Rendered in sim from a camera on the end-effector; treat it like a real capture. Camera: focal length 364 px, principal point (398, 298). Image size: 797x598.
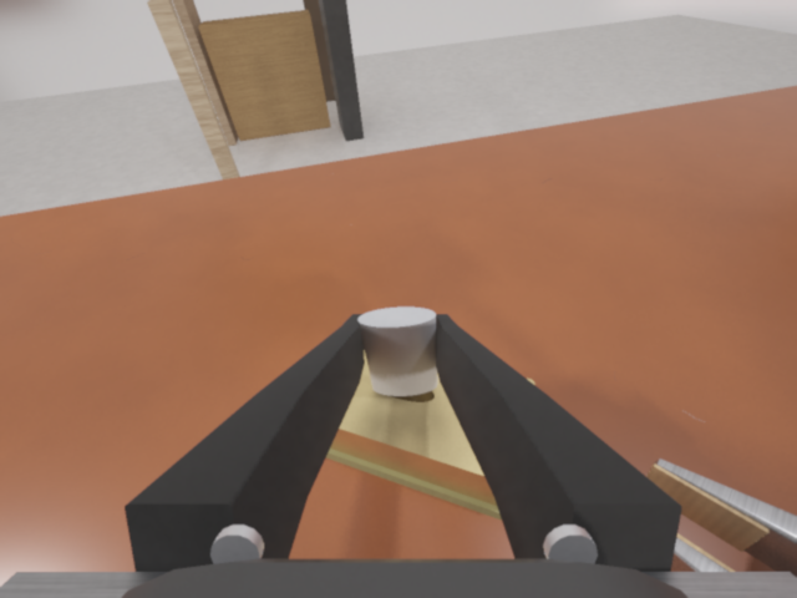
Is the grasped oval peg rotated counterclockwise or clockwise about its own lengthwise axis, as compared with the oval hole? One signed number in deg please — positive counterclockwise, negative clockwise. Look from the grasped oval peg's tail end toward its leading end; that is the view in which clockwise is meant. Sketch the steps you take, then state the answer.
Across its leading end, its midline runs from (373, 387) to (436, 384)
Matched to the oval hole, that would run from (375, 378) to (435, 393)
So it's rolled about 20° counterclockwise
Answer: 20
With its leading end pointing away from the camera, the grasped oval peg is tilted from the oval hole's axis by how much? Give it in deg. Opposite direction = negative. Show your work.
If it were straight, the grasped oval peg would be seen about 36° from end-on
It's seen about 37° from end-on
Its tail end leans 37 - 36 = 1° farther from the camera, so its leading end points closer to the camera
Answer: -1
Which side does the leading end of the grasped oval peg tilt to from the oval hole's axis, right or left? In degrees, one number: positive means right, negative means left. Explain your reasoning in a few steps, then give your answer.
Leading end at (404, 385)
30 mm back along its center line: (399, 337)
If it were straight, that would be at (402, 338)
The difference has a component of 3.6 px left
At about 2.62 px/mm, that's 3.6 / 2.62 = 1.4 mm
Its tail end leans asin(1.4 / 30) = 3° that way, so its leading end points right
Answer: 3
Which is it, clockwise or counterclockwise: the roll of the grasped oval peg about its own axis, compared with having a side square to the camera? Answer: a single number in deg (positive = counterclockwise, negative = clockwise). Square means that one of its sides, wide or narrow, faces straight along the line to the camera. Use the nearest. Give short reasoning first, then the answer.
Across its leading end, its midline runs from (373, 387) to (436, 384)
Square to the camera, that would run from (373, 389) to (436, 381)
So it's rolled about 5° clockwise
Answer: -5
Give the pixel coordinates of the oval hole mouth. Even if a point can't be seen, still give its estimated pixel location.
(402, 388)
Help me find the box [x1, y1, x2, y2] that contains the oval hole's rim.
[371, 375, 434, 402]
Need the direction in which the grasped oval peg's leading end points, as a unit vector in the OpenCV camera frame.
[0.08, 0.76, 0.64]
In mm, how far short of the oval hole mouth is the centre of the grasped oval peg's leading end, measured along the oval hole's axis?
2.7 mm
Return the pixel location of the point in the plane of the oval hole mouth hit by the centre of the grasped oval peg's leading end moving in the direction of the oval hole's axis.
(405, 389)
